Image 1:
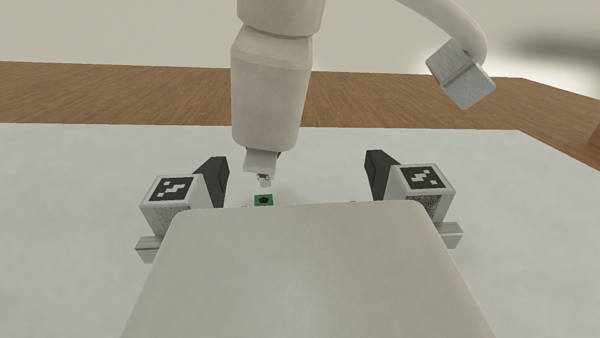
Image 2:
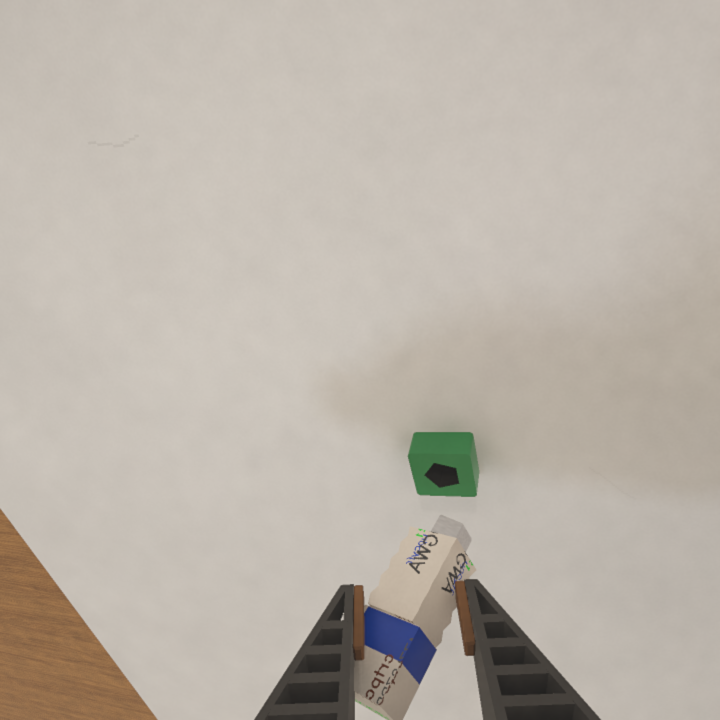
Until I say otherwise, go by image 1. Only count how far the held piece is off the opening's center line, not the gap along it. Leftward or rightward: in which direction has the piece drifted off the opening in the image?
Rightward

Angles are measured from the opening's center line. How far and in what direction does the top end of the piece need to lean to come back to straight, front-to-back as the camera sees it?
20° toward the camera

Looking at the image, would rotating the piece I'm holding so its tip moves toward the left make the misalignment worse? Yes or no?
No

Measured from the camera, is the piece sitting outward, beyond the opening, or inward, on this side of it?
Inward
